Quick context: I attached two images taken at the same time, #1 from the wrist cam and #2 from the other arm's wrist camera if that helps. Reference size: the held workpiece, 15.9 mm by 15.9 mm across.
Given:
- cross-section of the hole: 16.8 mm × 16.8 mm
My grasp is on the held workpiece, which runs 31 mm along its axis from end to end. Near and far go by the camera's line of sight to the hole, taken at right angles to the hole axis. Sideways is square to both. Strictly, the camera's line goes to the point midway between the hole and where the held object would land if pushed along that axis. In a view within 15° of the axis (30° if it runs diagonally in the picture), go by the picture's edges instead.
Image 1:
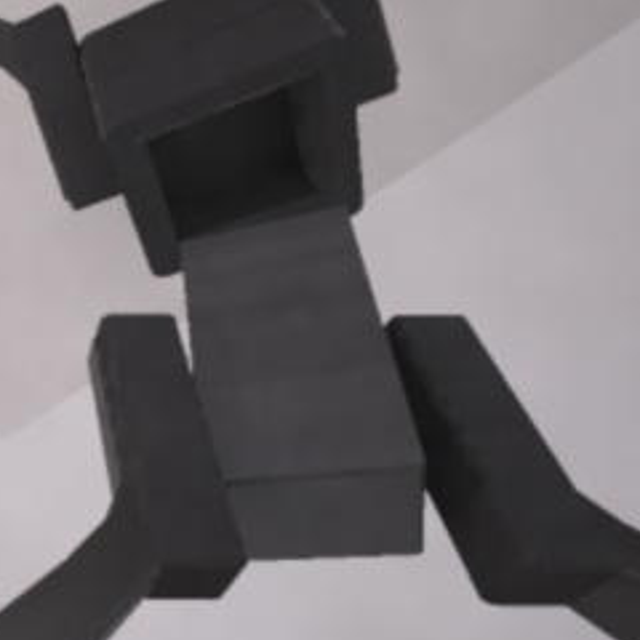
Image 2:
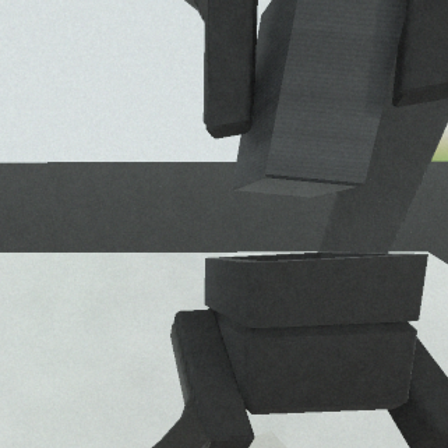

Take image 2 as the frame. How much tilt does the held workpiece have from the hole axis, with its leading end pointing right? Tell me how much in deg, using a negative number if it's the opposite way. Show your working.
Leading end at [290, 188]
20 mm back along its center line: [315, 62]
If it were straight, that would be at [298, 62]
The difference has a component of 18.3 px right
At about 7.01 px/mm, that's 18.3 / 7.01 = 2.6 mm
Its rear end leans asin(2.6 / 20) = 7° that way, so its leading end points left
So: -7
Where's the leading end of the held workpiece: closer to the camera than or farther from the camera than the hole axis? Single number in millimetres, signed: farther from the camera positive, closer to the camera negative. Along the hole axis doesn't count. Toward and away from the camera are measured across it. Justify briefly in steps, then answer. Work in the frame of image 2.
Image 2: leading end at [290, 188], hole at [297, 256]
Image 1: leading end at [268, 273], hole at [237, 174]
Let g be the gap along the axis, d the offset away from image 2's camera, and s the offset to the right in image 2
s ≈ -1.8 mm
In image 2 it looks 12.0 mm out along the axis: 1.0 g + 0.04 d = 12.0
In image 1 it looks 11.5 mm out along the axis: 0.65 g + 0.63 d - 0.43 s = 11.5
Solving: g = 11.8 mm, d = 4.8 mm
So: 4.8
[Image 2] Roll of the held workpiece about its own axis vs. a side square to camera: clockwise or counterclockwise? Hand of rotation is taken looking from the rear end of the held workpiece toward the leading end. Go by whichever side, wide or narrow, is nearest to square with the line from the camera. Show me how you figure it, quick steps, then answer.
Across its leading end, its midline runs from [248, 184] to [331, 192]
Square to the camera, that would run from [246, 187] to [338, 189]
So it's rolled about 24° counterclockwise
So: Counterclockwise
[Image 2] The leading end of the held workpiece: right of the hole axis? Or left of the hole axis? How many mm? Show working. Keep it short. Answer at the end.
Leading end at [290, 188], hole at [297, 256]
Gap along the axis ≈ 11.8 mm
Pushed straight in, it lands at [286, 255]
Its miss has a component of 11.3 px left
Scale that way ≈ 6.28 px/mm
Offset = 11.3 / 6.28 = 1.8 mm
So: Left, 1.8 mm
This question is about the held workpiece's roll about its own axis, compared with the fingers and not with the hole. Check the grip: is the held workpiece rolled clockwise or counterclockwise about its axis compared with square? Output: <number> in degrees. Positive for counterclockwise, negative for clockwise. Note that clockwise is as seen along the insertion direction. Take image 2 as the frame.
26
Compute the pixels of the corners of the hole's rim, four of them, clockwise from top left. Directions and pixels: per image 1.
[147, 147], [307, 84], [322, 200], [180, 248]
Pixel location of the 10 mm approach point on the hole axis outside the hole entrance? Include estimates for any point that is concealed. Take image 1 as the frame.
[262, 228]
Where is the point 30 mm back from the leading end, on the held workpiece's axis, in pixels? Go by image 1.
[315, 516]
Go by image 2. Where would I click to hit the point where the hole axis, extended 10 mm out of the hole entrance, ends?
[301, 195]
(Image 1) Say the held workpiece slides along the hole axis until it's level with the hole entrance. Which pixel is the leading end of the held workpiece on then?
[240, 207]
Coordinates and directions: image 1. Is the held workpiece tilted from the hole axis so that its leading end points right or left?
Right
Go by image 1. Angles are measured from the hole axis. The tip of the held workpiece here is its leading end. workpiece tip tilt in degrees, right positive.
8
